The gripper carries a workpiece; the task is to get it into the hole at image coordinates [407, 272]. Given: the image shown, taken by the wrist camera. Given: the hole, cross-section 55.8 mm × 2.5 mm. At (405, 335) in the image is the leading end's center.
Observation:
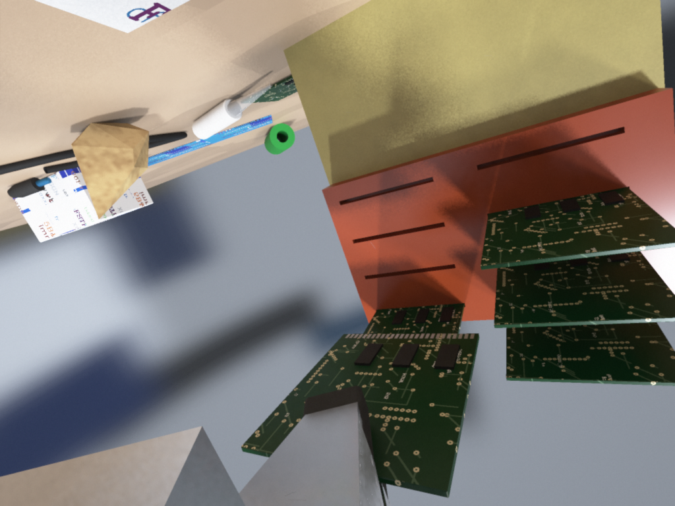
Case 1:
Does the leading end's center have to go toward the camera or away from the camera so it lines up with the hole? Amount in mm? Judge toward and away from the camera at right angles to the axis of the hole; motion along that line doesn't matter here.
Away, 14.8 mm
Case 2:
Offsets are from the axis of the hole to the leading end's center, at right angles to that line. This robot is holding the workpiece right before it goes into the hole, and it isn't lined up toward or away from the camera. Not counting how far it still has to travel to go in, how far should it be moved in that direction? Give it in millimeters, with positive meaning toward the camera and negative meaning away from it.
-14.8 mm
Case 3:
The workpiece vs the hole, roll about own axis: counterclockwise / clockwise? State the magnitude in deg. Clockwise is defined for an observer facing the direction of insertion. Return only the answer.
Clockwise, 2°
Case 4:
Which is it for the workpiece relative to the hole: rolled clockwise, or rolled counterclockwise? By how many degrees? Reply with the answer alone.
Clockwise, 2°
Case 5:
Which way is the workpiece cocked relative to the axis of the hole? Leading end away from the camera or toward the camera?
Away
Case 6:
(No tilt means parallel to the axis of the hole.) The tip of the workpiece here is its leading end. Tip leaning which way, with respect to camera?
Away from the camera.
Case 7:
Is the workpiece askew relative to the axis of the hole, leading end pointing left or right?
Right
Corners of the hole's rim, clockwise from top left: (364, 275), (454, 264), (455, 268), (365, 279)
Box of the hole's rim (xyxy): [364, 264, 455, 279]
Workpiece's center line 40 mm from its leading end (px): (367, 399)
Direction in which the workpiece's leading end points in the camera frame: [0.44, -0.27, 0.85]
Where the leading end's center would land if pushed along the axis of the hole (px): (435, 260)
